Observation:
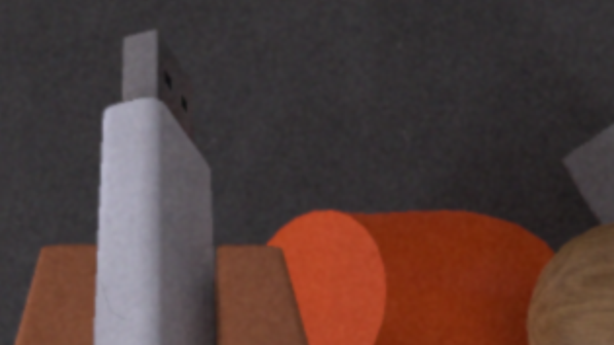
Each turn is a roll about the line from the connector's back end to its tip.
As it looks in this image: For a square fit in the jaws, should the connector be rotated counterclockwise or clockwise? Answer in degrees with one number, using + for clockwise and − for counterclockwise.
+22.8
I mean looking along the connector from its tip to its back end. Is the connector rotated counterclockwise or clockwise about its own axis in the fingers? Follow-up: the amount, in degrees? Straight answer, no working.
22.8° clockwise
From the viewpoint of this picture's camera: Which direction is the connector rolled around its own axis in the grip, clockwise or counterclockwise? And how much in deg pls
22.8° counterclockwise
